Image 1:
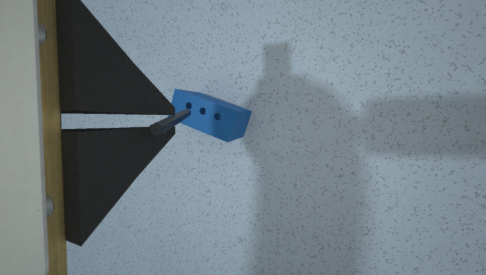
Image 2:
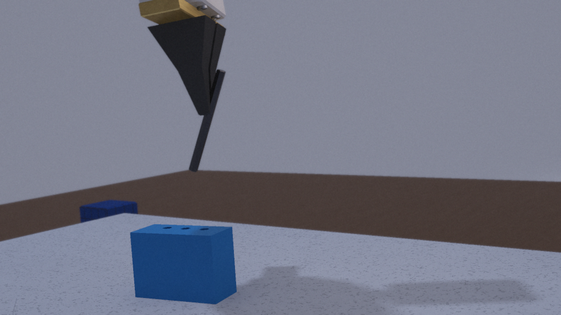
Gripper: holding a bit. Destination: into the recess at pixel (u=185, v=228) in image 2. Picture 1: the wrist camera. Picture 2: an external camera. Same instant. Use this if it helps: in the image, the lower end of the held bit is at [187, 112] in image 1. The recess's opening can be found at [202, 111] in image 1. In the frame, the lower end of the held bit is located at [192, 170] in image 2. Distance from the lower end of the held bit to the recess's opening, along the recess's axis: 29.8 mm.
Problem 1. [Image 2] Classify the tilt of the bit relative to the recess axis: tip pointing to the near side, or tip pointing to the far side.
Far side
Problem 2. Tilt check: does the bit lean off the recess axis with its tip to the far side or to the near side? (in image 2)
Far side
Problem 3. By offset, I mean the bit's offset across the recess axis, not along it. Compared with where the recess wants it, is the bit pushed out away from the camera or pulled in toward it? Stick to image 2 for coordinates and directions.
Pulled in
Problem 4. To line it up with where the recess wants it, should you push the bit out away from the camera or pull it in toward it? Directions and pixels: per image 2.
Push out
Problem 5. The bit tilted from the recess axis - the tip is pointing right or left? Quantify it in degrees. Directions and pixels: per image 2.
Left, 19°
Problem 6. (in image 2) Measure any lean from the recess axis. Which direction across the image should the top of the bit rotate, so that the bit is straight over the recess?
Left
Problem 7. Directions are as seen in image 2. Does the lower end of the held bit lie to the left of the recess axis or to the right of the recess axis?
Right
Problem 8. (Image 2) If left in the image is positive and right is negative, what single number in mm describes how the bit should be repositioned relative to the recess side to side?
+5.9 mm
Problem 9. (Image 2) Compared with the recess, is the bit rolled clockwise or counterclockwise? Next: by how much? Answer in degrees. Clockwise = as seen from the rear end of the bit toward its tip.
Hard to tell from this view: probably between 3° clockwise and 30° counterclockwise. A closer look or another angle would help.
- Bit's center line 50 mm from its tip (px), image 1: [158, 128]
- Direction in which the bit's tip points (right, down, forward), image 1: [-0.03, -0.18, 0.98]
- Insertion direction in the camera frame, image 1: [0.33, -0.09, 0.94]
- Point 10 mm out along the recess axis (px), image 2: [184, 209]
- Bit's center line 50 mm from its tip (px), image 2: [219, 76]
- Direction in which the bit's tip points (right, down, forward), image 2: [-0.29, 0.93, 0.22]
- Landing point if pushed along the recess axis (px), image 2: [197, 228]
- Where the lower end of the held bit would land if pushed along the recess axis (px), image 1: [211, 112]
